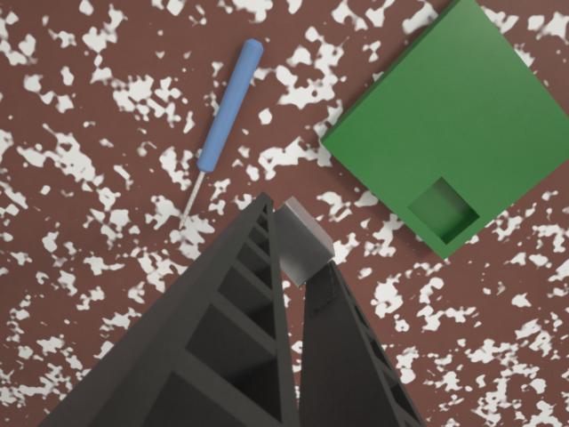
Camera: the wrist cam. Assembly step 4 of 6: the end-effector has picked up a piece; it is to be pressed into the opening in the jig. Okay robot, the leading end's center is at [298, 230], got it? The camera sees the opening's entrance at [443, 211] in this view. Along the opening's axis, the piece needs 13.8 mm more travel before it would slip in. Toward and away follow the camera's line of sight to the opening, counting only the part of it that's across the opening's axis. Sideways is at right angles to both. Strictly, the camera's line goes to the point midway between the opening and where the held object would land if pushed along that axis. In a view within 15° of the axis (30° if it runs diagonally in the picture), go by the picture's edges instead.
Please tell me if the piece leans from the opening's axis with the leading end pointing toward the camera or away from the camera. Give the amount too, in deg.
away, 17°

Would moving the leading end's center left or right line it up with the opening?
right

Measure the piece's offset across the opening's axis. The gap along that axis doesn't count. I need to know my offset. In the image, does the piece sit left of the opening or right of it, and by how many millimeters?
Left of it, 53.5 mm
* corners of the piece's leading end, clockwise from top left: [266, 221], [293, 197], [330, 239], [303, 263]
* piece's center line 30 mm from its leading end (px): [292, 244]
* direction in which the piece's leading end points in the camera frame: [0.09, -0.09, 0.99]
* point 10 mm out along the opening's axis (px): [453, 221]
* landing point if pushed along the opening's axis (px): [297, 216]
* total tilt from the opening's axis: 17°
